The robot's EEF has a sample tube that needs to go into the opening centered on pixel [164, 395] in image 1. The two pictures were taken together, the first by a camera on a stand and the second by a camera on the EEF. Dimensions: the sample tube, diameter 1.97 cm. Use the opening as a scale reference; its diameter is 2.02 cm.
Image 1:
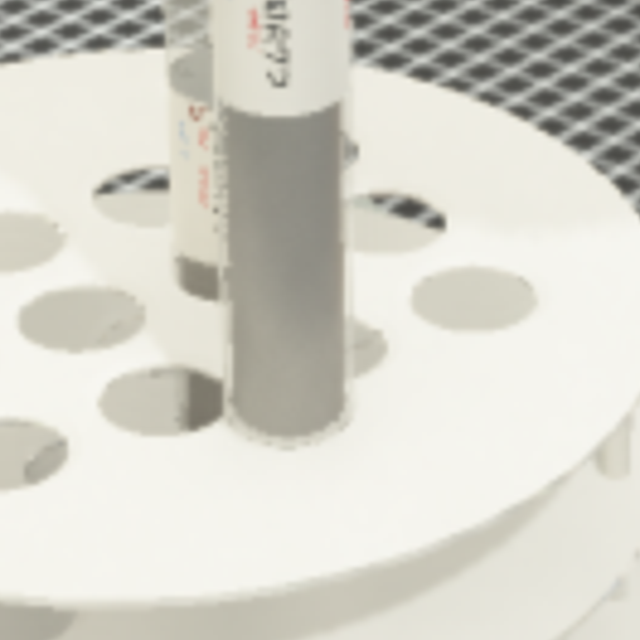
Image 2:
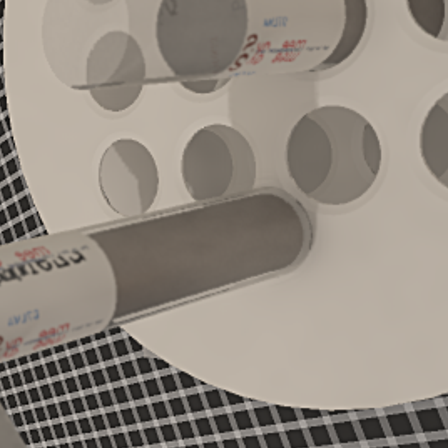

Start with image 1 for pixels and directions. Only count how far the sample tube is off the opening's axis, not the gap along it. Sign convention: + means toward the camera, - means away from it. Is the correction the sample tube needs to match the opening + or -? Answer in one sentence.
The correction is -.
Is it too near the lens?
Yes
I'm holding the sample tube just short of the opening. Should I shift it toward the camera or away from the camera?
I should shift it away from the camera.
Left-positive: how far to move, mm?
18.7 mm
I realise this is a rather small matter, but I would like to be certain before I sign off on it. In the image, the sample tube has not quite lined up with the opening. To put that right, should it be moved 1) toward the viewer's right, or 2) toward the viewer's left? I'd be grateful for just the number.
2
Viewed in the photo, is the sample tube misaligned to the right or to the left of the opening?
Right
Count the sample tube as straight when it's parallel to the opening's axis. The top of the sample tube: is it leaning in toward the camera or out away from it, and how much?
In toward the camera, 2 degrees
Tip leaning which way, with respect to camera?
Away from the camera.
